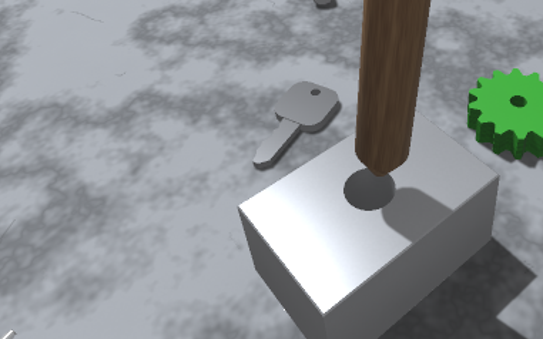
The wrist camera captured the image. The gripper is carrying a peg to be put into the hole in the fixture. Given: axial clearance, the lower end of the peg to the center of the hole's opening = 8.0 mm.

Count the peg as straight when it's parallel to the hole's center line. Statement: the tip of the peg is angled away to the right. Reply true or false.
false

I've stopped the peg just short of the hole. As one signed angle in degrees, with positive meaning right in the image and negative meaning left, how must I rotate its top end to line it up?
-5.7°

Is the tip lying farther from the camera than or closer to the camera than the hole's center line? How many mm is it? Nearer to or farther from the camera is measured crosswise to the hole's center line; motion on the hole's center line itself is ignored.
0.6 mm closer
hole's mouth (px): (369, 188)
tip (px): (379, 170)
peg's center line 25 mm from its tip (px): (386, 102)
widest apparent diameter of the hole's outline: 52 px
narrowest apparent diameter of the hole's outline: 42 px
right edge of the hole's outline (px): (395, 186)
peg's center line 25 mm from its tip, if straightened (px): (376, 103)
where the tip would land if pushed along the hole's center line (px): (380, 189)
